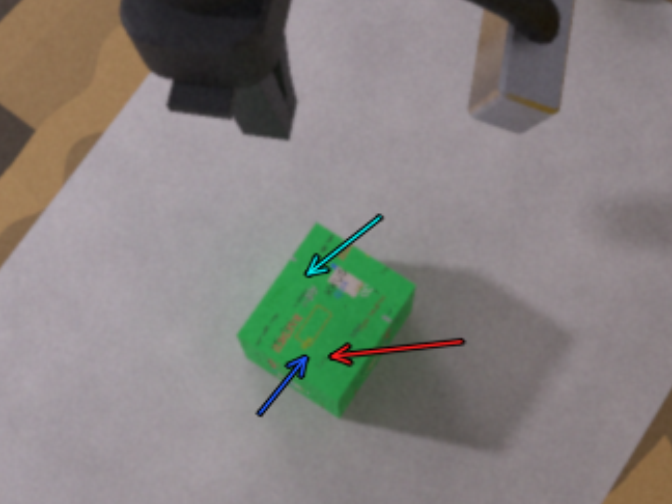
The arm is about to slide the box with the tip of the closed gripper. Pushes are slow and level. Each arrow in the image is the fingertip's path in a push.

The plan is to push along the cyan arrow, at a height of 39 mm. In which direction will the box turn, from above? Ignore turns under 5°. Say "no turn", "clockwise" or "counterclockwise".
counterclockwise

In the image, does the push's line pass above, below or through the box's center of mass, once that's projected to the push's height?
Above it
